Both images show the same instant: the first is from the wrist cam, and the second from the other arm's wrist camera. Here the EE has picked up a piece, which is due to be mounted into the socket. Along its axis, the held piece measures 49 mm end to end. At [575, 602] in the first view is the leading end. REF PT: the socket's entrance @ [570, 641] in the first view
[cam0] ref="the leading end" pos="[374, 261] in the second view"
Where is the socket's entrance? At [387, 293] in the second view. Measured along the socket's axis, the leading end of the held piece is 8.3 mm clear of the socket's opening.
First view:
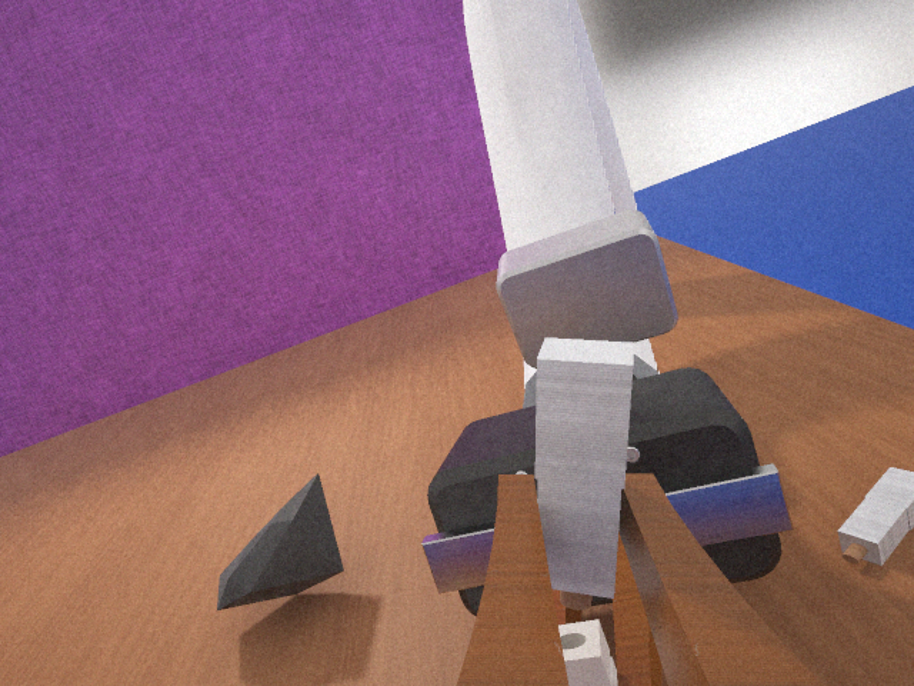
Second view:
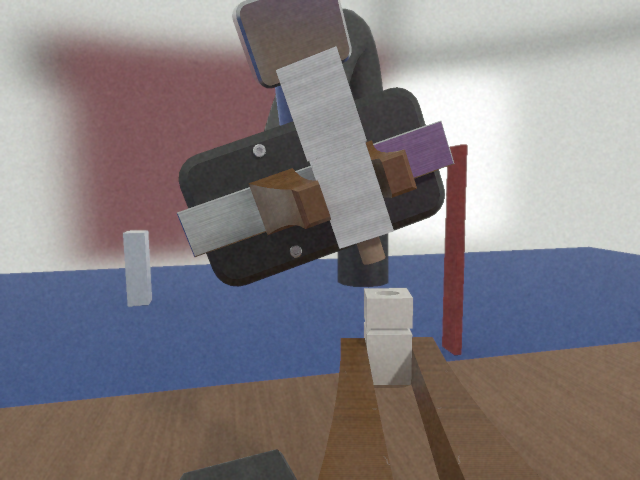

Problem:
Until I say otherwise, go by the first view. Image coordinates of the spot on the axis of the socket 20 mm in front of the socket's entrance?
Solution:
[538, 554]

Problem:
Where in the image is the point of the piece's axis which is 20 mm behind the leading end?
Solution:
[579, 509]

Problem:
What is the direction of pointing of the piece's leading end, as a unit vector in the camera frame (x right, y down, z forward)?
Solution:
[0.03, 0.94, 0.33]

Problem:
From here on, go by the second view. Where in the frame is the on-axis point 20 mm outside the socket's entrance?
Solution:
[388, 213]

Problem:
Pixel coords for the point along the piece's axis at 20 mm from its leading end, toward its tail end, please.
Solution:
[348, 183]

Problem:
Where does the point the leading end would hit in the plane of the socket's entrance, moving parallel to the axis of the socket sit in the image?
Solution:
[374, 293]

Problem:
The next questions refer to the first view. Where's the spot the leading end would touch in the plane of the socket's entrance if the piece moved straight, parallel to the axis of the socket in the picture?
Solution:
[588, 638]

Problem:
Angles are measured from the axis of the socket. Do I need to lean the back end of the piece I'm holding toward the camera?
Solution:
No.

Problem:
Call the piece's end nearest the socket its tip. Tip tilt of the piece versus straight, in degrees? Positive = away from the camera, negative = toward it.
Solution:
+5°

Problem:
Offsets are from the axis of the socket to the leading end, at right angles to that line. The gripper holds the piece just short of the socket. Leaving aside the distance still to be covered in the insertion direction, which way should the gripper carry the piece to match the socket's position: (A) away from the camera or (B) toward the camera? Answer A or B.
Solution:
A

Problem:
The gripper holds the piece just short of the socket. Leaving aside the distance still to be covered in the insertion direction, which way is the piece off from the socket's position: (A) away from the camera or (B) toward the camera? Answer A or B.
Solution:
B

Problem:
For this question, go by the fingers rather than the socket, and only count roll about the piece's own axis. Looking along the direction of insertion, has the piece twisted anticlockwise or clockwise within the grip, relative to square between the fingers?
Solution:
clockwise

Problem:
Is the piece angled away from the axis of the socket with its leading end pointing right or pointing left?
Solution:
Left

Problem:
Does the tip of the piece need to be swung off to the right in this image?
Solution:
Yes.
